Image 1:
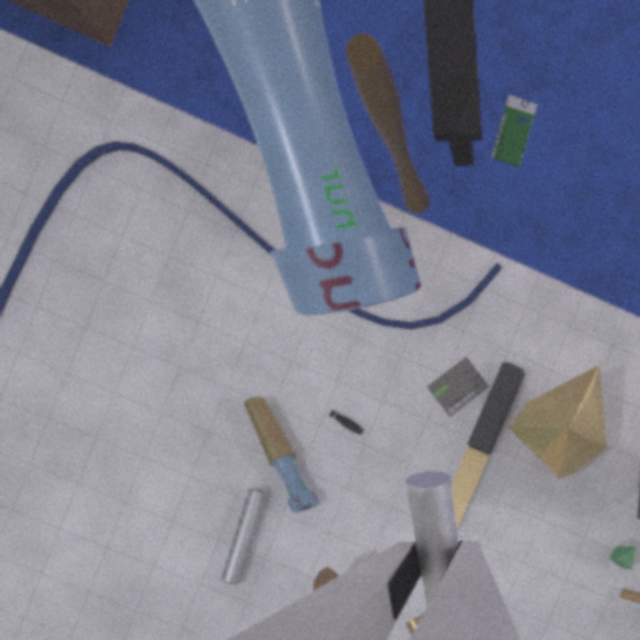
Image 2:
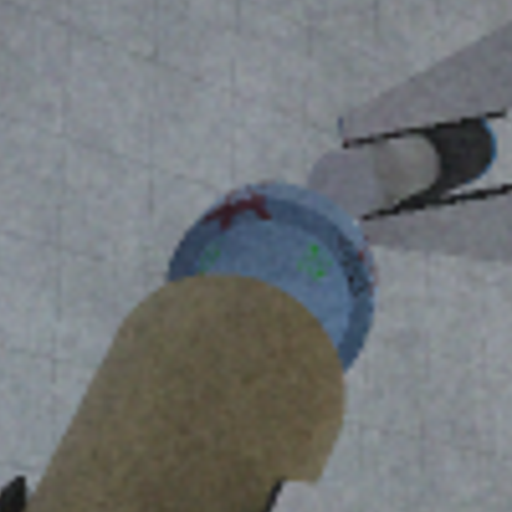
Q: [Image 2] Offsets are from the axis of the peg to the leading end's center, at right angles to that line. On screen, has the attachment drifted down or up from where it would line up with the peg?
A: Down
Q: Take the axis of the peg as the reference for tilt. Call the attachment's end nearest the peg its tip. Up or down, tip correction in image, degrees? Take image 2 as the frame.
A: Down 7°
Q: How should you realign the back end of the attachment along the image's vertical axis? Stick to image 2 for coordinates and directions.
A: Tilt it up
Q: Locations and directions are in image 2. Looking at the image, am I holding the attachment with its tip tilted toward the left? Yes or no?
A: Yes
